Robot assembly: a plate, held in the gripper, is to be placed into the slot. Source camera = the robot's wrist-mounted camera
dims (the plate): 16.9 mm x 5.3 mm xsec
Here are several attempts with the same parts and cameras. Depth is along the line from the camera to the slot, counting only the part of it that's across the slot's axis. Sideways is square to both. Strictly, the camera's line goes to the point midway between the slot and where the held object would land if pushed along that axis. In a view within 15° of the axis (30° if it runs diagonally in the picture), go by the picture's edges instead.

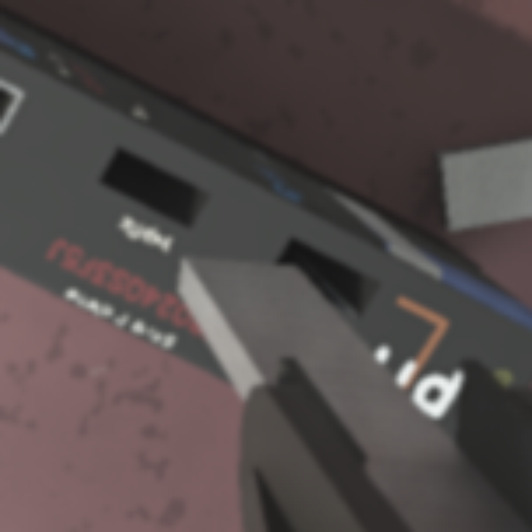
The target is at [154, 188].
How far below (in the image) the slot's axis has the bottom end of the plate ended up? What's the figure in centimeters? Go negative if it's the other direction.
0.24

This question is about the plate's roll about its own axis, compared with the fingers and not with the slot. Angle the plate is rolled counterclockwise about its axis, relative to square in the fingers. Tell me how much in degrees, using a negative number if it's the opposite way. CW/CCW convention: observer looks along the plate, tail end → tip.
-4.7

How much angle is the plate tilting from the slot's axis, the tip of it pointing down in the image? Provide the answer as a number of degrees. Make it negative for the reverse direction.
1.8
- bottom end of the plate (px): [237, 278]
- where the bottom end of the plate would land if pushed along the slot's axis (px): [176, 201]

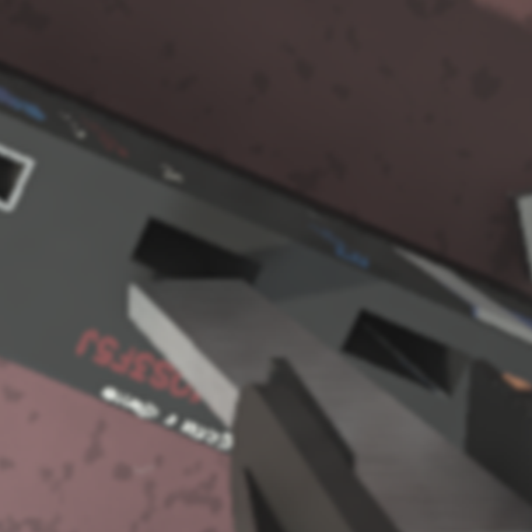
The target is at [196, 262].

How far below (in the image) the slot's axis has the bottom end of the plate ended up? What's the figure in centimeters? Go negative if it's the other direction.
0.48

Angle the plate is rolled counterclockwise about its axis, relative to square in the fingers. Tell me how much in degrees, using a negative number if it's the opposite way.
0.1

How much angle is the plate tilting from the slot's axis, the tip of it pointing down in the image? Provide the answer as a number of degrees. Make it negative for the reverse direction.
1.5
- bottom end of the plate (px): [185, 297]
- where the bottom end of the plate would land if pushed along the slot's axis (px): [181, 293]

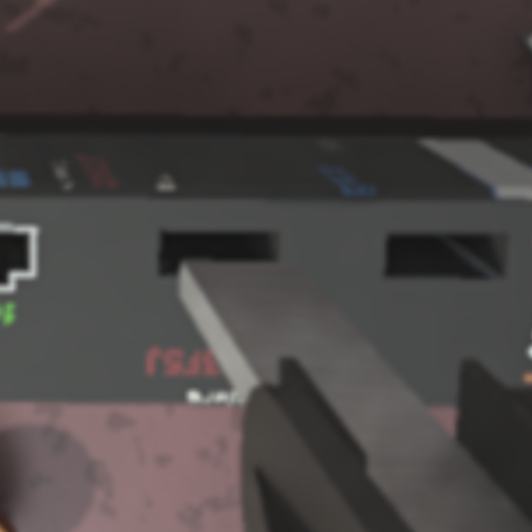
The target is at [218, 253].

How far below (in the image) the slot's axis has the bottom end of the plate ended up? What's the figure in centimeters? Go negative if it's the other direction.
0.00

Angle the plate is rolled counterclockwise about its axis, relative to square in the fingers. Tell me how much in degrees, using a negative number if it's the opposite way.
0.0

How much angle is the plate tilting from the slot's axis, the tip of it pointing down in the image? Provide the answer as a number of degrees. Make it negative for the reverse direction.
0.0
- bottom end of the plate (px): [237, 278]
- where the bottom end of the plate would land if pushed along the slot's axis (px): [218, 253]

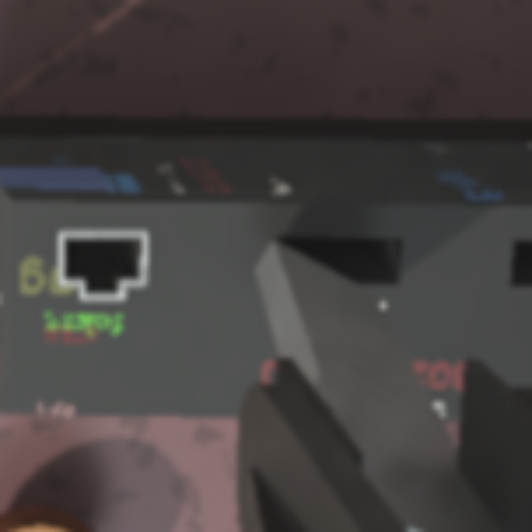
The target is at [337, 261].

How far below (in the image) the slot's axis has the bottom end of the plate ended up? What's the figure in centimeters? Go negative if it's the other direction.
0.17

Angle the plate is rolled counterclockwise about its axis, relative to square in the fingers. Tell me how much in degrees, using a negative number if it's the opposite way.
-26.9

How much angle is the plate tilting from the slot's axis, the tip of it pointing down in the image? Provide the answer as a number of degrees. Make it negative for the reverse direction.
-0.2
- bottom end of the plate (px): [314, 281]
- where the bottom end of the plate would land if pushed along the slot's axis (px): [305, 271]

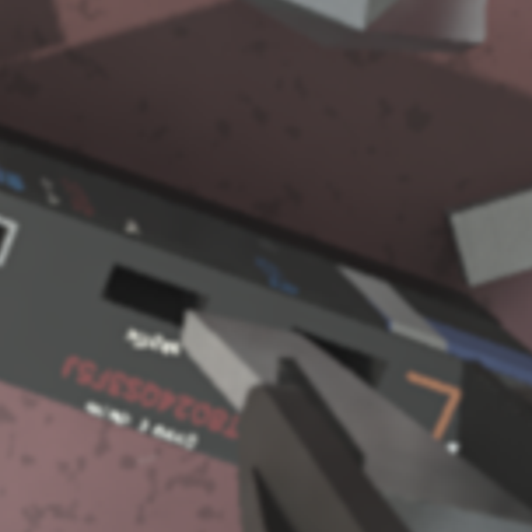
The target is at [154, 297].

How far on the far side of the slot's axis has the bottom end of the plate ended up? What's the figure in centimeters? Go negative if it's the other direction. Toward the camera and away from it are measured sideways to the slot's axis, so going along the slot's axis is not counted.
-0.65

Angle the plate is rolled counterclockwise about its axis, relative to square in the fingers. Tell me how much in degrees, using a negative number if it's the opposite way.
-11.9

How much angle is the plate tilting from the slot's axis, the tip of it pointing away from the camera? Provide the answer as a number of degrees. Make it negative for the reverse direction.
7.2
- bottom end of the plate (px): [239, 339]
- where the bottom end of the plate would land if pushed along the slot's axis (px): [178, 245]

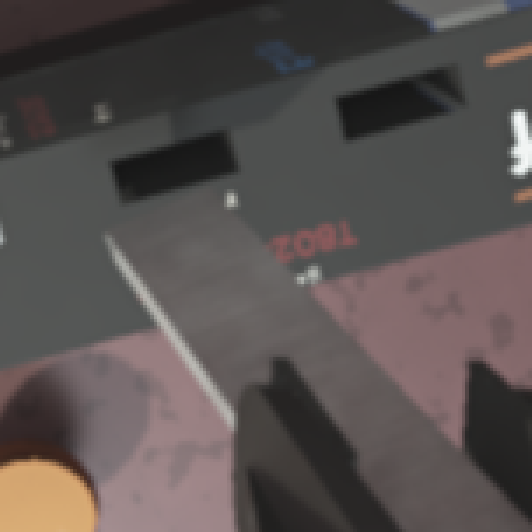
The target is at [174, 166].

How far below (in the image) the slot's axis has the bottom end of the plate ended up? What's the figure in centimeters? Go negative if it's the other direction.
0.51

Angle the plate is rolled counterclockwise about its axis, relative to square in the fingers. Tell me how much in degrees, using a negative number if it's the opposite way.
21.7

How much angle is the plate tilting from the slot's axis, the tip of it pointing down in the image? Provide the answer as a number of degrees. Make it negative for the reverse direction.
-3.8
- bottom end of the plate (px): [162, 223]
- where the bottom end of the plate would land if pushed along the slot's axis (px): [147, 198]

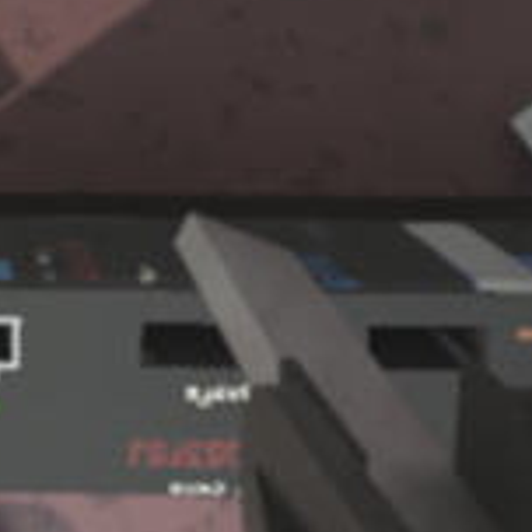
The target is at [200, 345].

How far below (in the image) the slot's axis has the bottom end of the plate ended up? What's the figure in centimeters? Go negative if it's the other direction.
-1.92

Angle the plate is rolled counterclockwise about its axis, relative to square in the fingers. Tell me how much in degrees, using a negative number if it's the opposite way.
-22.2

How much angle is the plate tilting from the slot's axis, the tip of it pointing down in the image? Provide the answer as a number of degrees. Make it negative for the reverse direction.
-5.2
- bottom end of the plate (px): [234, 247]
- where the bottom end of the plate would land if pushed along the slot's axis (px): [217, 228]

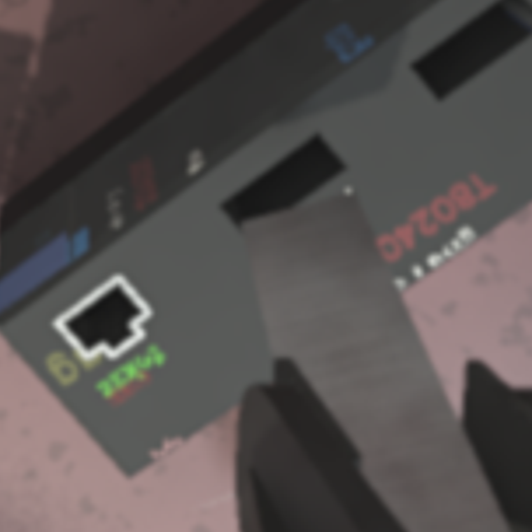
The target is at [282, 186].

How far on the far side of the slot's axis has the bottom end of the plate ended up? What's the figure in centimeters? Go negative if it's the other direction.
0.18

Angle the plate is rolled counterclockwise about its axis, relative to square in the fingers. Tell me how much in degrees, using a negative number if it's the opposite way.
21.1

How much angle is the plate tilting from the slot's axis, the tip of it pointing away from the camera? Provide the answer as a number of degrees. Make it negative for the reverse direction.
-2.3
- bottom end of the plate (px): [301, 222]
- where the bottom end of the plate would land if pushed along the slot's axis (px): [290, 195]
